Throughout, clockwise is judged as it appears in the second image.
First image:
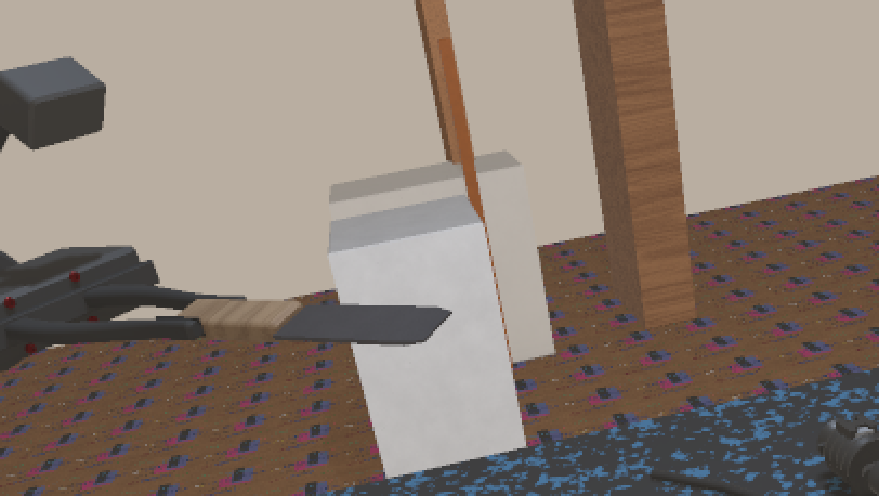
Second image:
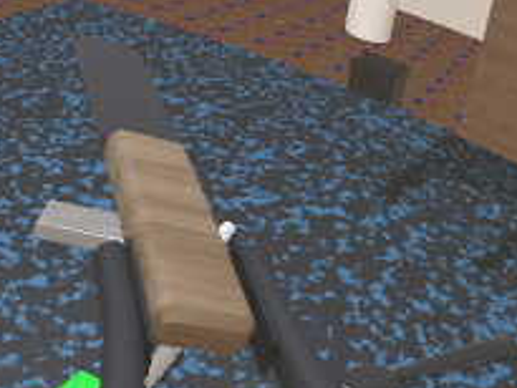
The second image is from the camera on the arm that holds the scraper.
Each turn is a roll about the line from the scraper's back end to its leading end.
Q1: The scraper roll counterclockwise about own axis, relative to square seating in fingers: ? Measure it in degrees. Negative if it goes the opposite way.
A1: -12.3
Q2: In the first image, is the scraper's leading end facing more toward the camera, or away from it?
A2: toward
